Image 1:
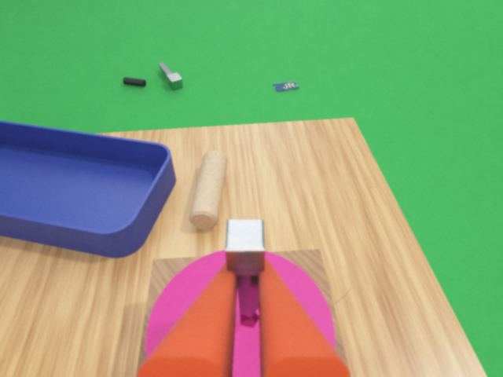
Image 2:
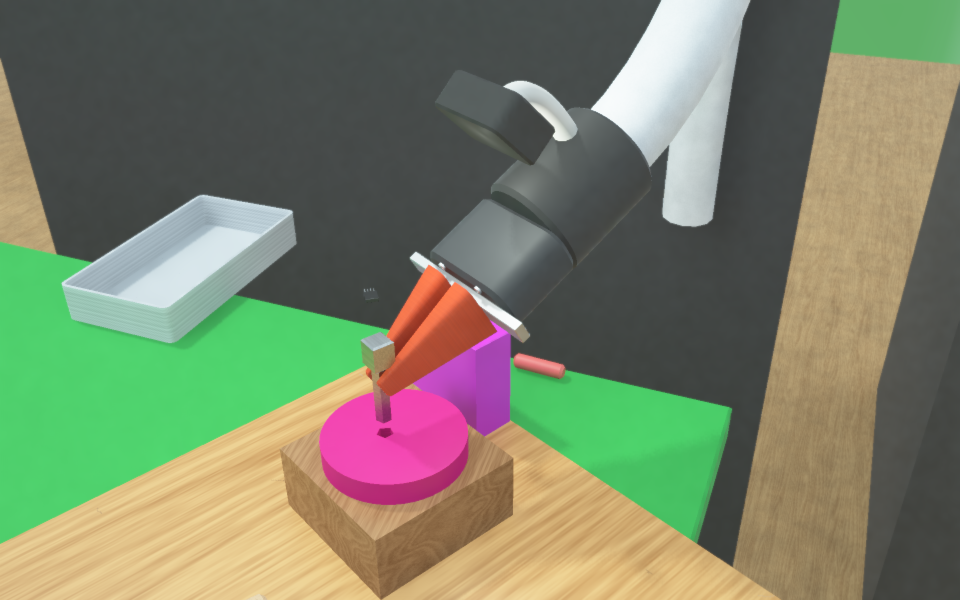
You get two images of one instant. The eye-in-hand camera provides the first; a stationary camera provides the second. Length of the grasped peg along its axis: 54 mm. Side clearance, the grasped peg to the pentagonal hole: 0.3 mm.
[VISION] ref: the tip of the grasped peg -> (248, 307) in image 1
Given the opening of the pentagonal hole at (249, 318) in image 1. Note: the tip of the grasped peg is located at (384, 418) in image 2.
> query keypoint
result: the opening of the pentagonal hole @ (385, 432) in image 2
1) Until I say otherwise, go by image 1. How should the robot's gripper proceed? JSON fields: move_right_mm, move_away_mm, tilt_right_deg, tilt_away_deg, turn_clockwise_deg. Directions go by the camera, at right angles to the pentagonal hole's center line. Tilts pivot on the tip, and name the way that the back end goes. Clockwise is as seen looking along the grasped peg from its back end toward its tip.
{"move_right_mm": 0.3, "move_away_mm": 0.0, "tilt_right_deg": 1, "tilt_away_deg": -1, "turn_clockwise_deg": -4}
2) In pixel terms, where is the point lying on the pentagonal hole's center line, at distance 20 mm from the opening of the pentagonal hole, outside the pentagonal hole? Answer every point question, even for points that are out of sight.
(248, 297)
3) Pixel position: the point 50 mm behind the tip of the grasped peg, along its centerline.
(245, 239)
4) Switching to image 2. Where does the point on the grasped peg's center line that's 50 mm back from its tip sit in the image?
(377, 345)
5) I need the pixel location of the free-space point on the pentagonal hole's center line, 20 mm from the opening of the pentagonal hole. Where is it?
(382, 404)
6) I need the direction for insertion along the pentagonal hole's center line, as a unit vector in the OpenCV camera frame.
[0.01, 0.86, 0.52]
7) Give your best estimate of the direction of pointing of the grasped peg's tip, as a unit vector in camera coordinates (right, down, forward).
[0.01, 0.85, 0.53]
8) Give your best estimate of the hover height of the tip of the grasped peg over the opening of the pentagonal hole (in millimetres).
10.3 mm
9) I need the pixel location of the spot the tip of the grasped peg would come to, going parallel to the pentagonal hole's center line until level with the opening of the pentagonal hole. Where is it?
(385, 432)
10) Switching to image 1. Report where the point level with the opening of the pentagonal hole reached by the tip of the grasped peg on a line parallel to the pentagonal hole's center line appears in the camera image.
(248, 317)
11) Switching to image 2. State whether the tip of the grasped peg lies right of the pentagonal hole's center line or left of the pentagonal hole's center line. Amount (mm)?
Right, 0.1 mm
